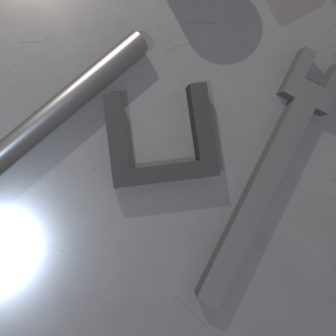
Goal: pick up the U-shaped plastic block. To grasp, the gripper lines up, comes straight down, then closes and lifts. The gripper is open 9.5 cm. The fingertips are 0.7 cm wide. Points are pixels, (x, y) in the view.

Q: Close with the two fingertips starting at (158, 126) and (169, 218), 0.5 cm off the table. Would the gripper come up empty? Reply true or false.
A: false
